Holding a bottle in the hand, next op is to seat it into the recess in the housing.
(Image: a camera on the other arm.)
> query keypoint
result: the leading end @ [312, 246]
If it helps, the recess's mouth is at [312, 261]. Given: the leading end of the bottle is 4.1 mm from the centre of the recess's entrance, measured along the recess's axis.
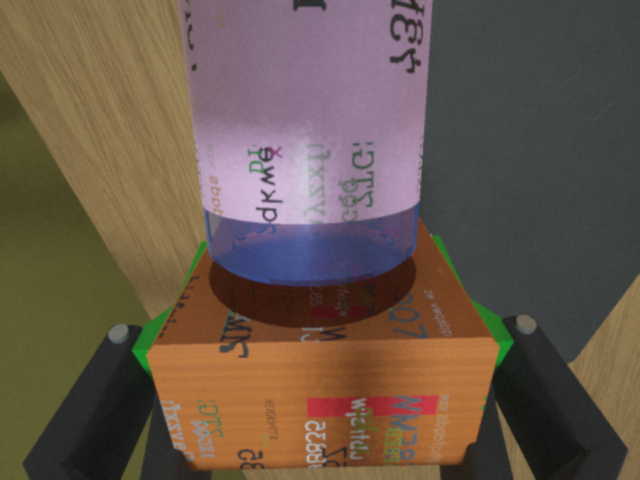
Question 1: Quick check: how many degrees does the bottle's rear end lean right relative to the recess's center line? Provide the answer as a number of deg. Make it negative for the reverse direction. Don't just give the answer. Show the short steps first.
Leading end at [312, 246]
30 mm back along its center line: [308, 105]
If it were straight, that would be at [308, 106]
The difference has a component of 0.8 px right
At about 5.14 px/mm, that's 0.8 / 5.14 = 0.2 mm
Its rear end leans asin(0.2 / 30) = 0° that way
Answer: 0
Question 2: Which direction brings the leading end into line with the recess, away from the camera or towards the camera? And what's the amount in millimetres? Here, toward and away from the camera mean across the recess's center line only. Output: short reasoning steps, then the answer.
Leading end at [312, 246], recess at [312, 261]
Gap along the axis ≈ 4.1 mm
Pushed straight in, it lands at [313, 262]
Its miss has a component of 0.3 px towards the camera
Scale that way ≈ 2.17 px/mm
Offset = 0.3 / 2.17 = 0.1 mm
Answer: Away, 0.1 mm
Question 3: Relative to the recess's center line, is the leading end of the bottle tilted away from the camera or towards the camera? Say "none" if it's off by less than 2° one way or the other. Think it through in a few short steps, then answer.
If it were straight, the bottle would be seen about 62° from end-on
It's seen about 70° from end-on
Its rear end leans 70 - 62 = 8° away from the camera, so its leading end points towards the camera
Answer: Towards
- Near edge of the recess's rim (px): [314, 328]
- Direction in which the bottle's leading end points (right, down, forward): [0.02, 0.95, 0.32]
